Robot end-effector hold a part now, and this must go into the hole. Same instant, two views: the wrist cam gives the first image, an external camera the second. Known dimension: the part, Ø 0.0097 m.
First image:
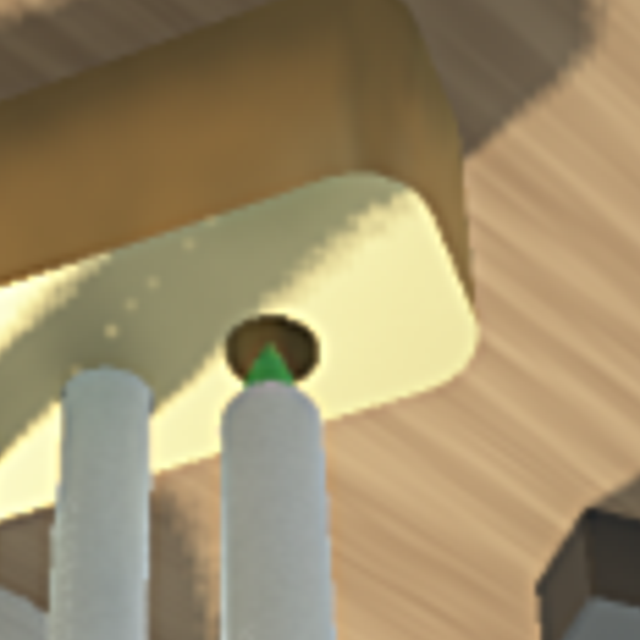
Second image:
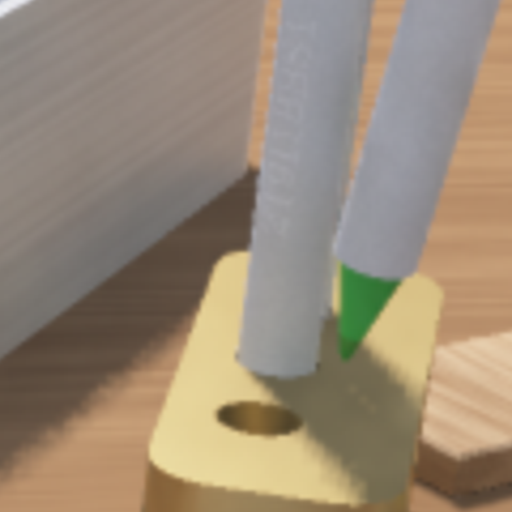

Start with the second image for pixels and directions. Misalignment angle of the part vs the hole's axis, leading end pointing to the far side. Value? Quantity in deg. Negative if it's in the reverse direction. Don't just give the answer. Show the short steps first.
If it were straight, the part would be seen about 69° from end-on
It's seen about 65° from end-on
Its tail end leans 69 - 65 = 4° to the near side, so its leading end points to the far side
Answer: +4

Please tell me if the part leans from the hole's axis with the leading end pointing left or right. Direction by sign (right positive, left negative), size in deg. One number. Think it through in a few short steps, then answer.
Leading end at (344, 359)
30 mm back along its center line: (417, 116)
If it were straight, that would be at (381, 102)
The difference has a component of 37.9 px right
At about 9.25 px/mm, that's 37.9 / 9.25 = 4.1 mm
Its tail end leans asin(4.1 / 30) = 8° that way, so its leading end points left
Answer: -8

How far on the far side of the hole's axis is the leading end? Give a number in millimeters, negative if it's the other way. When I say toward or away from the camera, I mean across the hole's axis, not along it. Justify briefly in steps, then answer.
The second image: leading end at (344, 359), hole at (258, 418)
The first image: leading end at (268, 348), hole at (272, 352)
Let g be the gap along the axis, d the offset away from the second image's camera, and s the offset to the right in the second image
s ≈ 8.8 mm
In the second image it looks 7.8 mm out along the axis: 0.92 g + 0.38 d = 7.8
In the first image it looks -0.4 mm across the axis (right is positive): -0.91 d - 0.42 s = -0.4
Solving: g = 10.0 mm, d = -3.6 mm
Answer: -3.6

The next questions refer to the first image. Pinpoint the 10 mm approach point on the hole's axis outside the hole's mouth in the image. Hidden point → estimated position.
(272, 420)

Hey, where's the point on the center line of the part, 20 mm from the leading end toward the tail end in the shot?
(272, 471)

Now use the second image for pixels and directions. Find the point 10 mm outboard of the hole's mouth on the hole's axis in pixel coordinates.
(269, 338)

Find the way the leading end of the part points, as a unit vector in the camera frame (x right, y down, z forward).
[-0.20, 0.80, 0.57]

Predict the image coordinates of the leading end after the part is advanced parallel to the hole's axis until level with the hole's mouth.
(332, 440)

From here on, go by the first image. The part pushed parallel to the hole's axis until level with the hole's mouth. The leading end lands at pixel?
(267, 280)
